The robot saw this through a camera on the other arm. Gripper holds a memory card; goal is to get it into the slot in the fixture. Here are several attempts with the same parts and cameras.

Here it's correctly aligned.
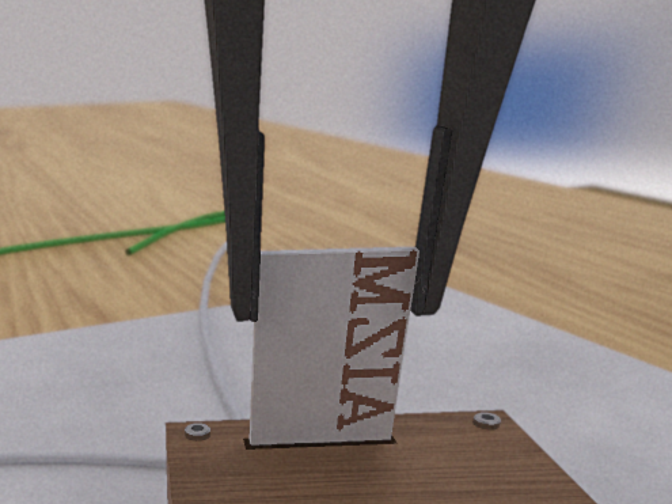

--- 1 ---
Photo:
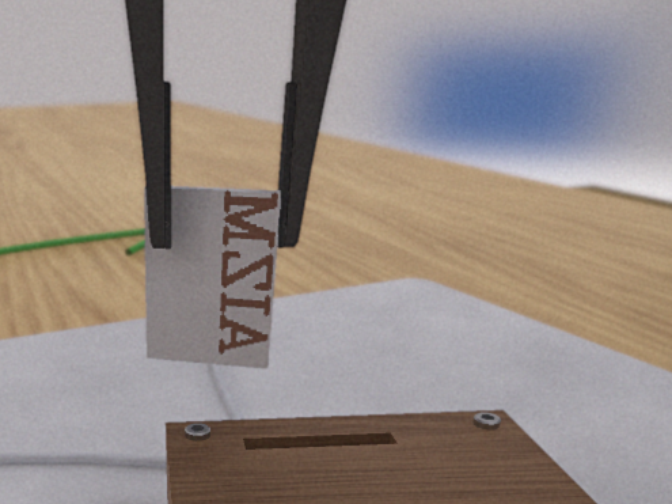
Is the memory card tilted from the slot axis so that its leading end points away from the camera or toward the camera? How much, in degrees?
Toward, 1°

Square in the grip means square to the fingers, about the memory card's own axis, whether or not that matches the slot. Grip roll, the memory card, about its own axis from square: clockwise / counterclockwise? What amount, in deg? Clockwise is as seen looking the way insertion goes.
Clockwise, 16°

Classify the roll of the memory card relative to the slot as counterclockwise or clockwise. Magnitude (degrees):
Clockwise, 16°

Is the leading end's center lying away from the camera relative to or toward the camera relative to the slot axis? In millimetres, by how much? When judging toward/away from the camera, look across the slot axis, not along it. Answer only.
Away, 22 mm

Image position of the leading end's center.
(207, 361)

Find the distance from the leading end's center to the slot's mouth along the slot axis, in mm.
5 mm

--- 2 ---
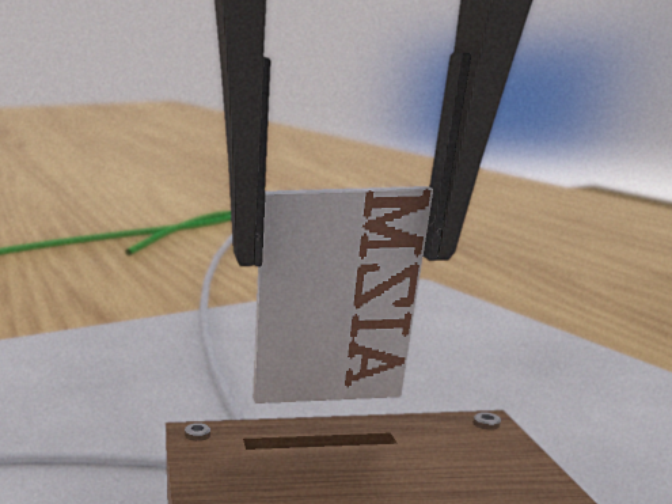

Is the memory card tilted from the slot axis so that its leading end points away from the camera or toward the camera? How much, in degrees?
0°

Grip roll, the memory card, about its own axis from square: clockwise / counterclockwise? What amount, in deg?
Counterclockwise, 1°

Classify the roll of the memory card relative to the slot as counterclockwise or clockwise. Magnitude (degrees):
Counterclockwise, 1°

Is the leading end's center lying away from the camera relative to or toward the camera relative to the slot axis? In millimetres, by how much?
Toward, 2 mm

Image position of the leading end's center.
(326, 398)

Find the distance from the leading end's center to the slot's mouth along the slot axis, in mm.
9 mm

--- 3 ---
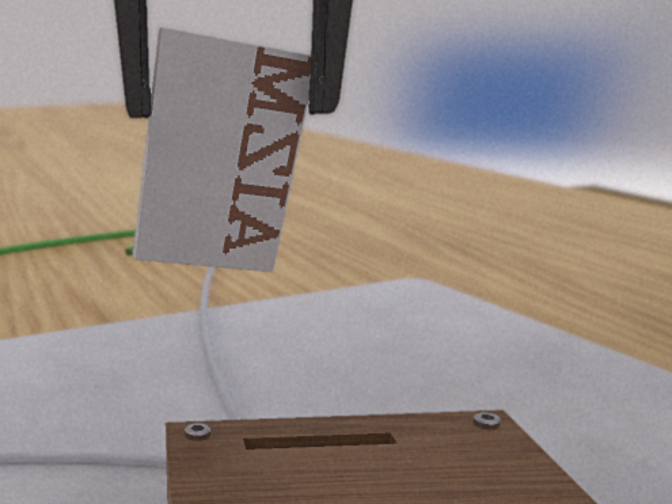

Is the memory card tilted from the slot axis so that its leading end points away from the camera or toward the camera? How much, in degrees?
Toward, 4°

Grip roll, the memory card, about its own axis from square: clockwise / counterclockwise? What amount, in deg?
Counterclockwise, 12°

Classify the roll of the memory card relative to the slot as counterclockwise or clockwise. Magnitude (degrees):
Counterclockwise, 12°

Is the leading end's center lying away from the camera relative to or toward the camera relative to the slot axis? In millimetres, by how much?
Away, 9 mm

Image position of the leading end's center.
(204, 265)

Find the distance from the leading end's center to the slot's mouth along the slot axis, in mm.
27 mm

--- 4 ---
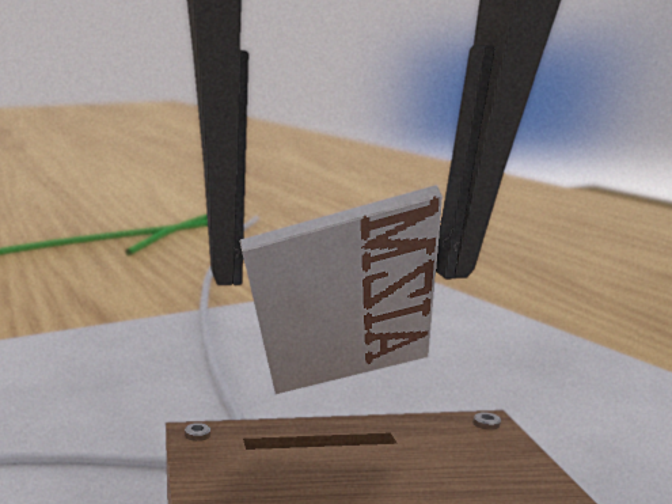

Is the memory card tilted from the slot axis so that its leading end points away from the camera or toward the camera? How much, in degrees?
Away, 33°

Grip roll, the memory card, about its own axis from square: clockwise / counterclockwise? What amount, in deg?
Counterclockwise, 4°

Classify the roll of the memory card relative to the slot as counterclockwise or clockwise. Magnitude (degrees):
0°

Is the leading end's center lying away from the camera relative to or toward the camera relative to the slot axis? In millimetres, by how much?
Toward, 3 mm

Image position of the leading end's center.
(349, 371)

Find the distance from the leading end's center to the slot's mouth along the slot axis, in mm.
14 mm

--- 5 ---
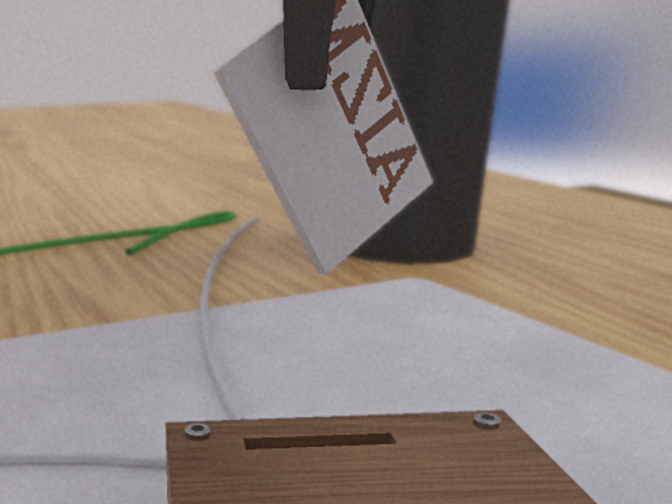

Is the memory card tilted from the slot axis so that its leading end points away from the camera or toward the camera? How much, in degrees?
Away, 8°

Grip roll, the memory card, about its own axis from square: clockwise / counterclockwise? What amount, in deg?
Clockwise, 30°

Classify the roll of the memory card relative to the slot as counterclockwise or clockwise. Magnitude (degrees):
Counterclockwise, 27°

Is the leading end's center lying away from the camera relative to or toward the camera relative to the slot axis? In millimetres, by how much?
Away, 8 mm

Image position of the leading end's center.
(376, 228)

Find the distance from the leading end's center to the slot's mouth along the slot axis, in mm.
34 mm

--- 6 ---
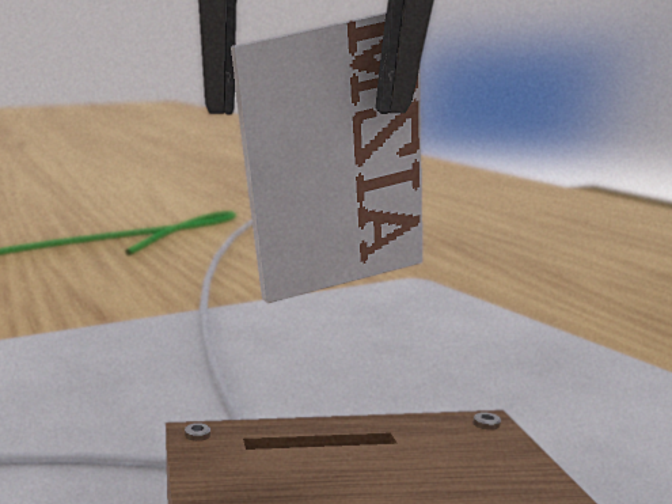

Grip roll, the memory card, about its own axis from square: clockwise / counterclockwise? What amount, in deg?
Counterclockwise, 18°

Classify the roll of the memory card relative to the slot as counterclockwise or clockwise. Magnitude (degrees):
Counterclockwise, 10°

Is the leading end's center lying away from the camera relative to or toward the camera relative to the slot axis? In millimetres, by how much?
Toward, 5 mm

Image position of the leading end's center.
(342, 281)

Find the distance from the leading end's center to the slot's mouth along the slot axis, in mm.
29 mm

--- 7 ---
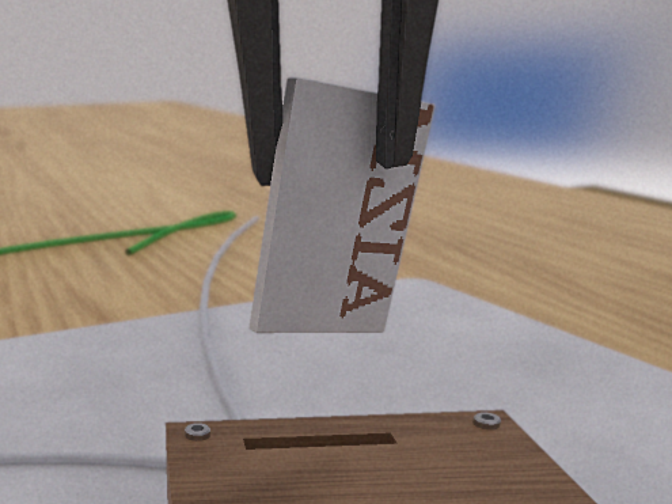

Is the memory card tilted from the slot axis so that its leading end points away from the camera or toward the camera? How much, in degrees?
Toward, 8°

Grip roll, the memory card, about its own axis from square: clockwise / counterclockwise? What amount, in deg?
Counterclockwise, 25°

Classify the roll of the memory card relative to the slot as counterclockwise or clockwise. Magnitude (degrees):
Counterclockwise, 24°

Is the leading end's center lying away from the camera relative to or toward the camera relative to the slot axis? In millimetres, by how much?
Toward, 6 mm

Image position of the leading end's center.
(319, 331)

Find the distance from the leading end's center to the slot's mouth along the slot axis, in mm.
22 mm
